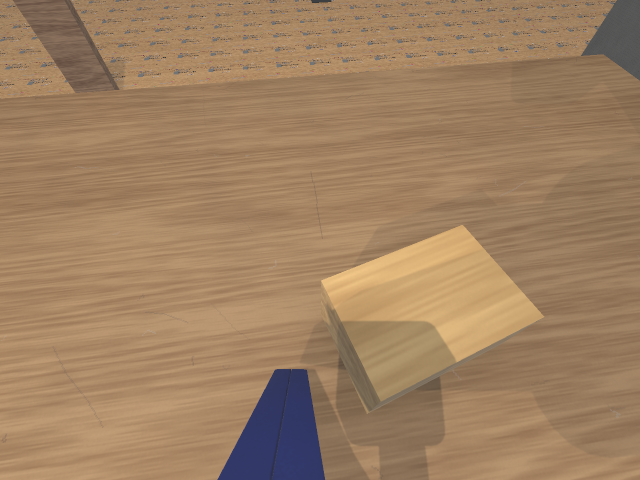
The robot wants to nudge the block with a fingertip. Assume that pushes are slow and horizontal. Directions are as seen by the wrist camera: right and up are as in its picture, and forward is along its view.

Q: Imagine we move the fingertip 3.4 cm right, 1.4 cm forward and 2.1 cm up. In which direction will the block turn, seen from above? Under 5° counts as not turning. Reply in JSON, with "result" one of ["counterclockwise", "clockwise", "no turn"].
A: {"result": "clockwise"}

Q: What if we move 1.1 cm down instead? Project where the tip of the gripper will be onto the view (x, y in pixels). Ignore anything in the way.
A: (291, 412)

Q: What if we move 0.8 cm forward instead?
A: (293, 367)
